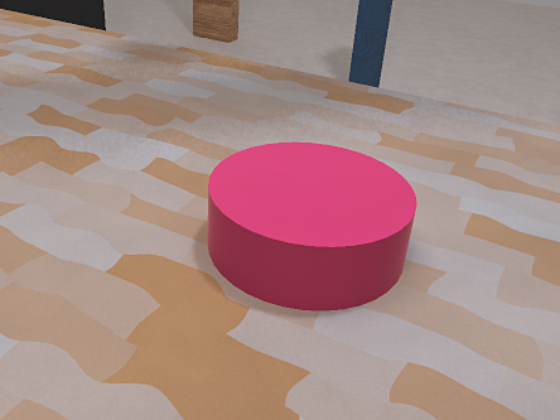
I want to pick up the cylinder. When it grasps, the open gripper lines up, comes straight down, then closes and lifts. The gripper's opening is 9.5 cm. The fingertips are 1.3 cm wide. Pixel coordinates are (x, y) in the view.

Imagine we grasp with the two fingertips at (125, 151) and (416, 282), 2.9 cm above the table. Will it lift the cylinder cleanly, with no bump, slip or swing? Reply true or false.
false
